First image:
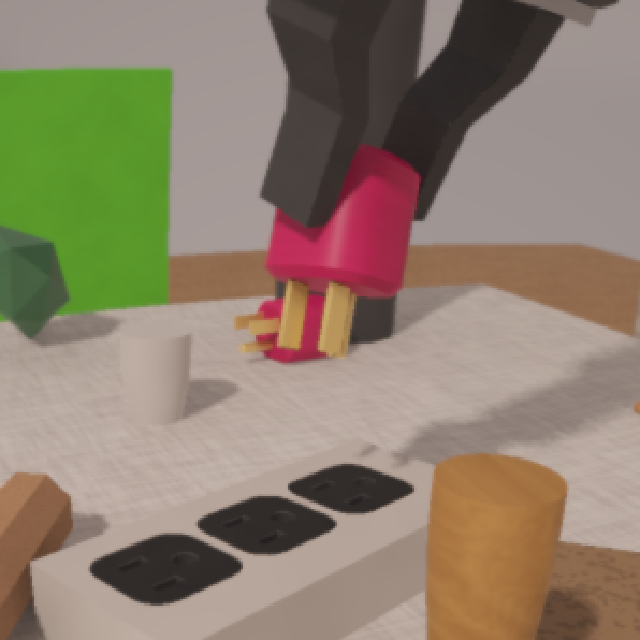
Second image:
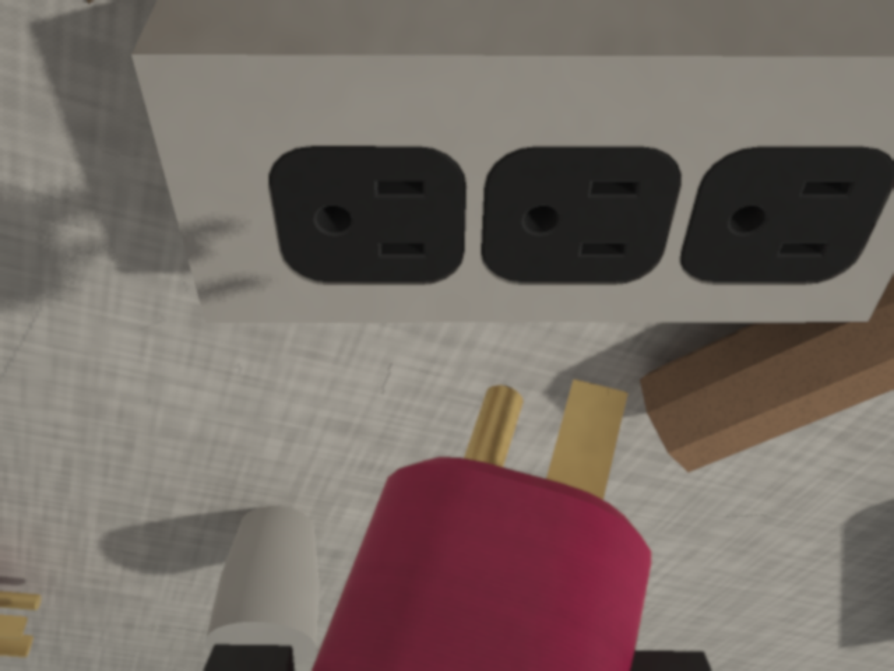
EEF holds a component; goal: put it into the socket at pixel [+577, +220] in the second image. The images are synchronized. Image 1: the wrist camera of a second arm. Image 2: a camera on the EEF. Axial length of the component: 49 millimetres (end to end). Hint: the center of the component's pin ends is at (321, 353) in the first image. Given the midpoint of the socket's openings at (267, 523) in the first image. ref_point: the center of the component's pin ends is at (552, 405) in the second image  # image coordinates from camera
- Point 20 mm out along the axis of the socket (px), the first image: (268, 450)
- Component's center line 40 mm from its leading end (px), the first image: (347, 193)
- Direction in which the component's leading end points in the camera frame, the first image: [-0.16, 0.98, 0.10]
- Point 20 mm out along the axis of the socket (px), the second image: (593, 306)
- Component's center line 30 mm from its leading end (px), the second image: (483, 645)
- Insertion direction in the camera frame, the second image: [-0.01, -0.73, 0.69]
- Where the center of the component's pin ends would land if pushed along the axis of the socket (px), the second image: (525, 182)
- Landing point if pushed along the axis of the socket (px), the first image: (313, 522)

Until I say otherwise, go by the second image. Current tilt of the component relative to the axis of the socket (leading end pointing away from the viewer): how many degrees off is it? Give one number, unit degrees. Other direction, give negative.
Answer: -3

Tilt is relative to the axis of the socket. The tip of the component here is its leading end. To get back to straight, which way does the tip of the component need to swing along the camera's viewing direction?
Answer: Away from the camera

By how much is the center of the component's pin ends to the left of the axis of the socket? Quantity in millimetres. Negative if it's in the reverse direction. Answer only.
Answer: 7.3

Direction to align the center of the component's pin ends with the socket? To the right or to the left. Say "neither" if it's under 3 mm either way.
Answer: Right

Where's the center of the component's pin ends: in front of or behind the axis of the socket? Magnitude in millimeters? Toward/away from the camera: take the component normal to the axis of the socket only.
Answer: In front, 9.5 mm

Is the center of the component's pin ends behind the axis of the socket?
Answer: No

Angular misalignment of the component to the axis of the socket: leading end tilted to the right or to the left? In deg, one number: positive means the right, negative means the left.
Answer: 19

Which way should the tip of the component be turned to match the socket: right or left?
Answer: Left

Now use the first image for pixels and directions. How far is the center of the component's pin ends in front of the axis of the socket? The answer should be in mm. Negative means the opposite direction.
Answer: -1.6

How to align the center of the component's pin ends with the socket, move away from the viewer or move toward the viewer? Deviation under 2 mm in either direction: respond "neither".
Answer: neither
